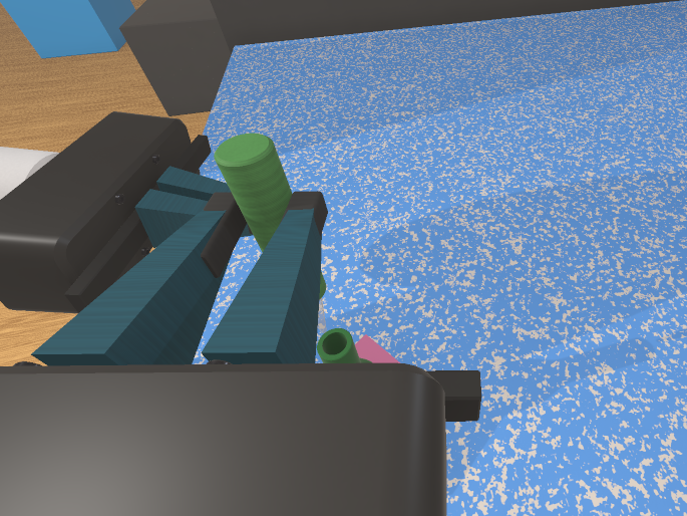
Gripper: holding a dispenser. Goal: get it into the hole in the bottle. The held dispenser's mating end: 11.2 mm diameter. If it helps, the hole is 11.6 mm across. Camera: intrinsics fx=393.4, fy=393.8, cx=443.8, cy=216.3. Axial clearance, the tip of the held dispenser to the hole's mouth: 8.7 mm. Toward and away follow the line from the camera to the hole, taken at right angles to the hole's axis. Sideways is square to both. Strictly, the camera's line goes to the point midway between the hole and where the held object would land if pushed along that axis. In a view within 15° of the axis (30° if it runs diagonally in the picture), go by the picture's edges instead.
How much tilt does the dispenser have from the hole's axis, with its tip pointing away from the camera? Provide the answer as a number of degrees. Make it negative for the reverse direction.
0
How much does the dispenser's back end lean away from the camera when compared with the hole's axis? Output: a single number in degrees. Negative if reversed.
0
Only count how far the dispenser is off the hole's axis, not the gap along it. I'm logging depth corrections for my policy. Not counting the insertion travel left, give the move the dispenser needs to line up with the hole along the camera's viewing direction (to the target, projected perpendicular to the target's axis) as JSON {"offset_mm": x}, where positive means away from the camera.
{"offset_mm": -3.0}
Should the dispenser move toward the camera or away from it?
toward
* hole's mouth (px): [334, 343]
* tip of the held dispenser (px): [324, 331]
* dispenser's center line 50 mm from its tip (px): [293, 262]
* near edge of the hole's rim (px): [339, 353]
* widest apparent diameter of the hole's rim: 26 px
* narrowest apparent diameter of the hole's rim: 21 px
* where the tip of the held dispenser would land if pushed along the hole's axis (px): [328, 340]
